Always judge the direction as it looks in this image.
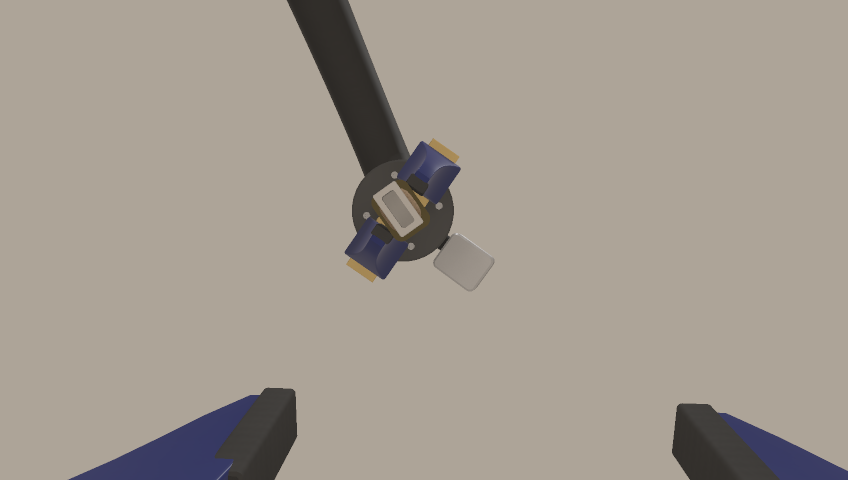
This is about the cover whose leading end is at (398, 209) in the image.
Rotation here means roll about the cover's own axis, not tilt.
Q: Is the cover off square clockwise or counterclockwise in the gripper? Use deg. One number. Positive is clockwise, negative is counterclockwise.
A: 20

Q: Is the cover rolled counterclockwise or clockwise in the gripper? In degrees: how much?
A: 20° clockwise
